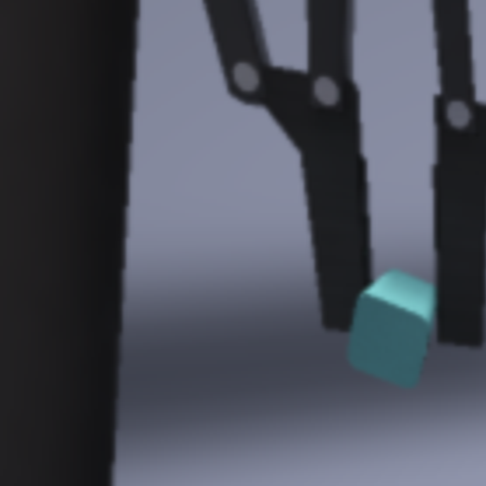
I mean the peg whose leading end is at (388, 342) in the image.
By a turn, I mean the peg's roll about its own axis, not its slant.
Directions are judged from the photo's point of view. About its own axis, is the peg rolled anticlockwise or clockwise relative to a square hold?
clockwise
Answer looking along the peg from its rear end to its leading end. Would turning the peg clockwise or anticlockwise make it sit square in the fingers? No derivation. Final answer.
clockwise
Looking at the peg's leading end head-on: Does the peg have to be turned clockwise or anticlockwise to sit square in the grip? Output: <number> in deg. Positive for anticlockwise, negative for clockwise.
15
